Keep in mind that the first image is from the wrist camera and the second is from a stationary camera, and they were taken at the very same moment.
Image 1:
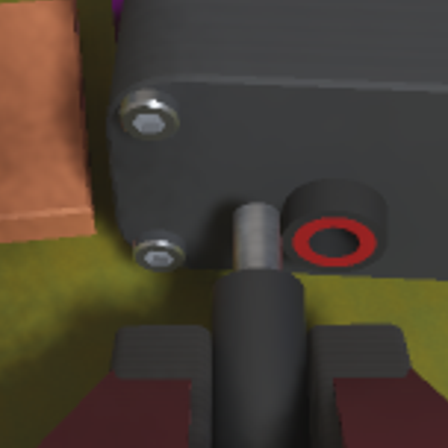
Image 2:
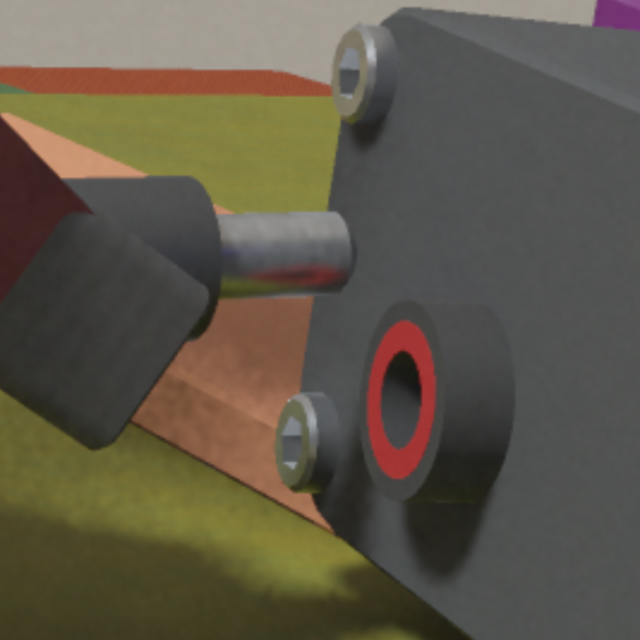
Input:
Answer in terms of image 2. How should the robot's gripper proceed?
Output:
Tilt the held item's back end 5.2 degrees up in the image and 2.6 degrees farther from the camera, pivoting on its leading end. Shift the held item 9.2 mm down in the image and 7.6 mm closer to the camera. Then guide it straight in.

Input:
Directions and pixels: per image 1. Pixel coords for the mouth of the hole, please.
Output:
(334, 242)

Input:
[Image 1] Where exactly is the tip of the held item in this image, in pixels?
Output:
(256, 210)

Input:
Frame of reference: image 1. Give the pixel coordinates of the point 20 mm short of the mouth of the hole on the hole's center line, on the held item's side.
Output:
(331, 383)

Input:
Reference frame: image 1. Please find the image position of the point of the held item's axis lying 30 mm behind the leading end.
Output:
(261, 445)

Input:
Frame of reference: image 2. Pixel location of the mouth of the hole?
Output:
(401, 400)

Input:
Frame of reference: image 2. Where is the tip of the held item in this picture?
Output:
(343, 252)

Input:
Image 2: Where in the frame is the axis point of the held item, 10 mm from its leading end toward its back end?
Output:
(202, 257)

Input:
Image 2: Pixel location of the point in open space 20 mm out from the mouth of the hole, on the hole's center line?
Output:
(100, 387)

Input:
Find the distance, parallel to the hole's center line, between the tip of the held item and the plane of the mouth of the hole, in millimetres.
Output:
1.2 mm

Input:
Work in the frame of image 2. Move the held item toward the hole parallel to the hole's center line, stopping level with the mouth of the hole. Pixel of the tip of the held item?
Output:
(360, 254)

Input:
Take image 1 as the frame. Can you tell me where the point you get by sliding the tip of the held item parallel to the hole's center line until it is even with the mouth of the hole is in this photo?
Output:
(256, 202)

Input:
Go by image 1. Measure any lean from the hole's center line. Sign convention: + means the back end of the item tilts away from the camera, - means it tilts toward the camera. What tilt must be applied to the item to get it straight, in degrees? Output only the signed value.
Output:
-4.5

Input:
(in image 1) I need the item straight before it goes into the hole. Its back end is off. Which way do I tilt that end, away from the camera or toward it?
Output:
Toward the camera.
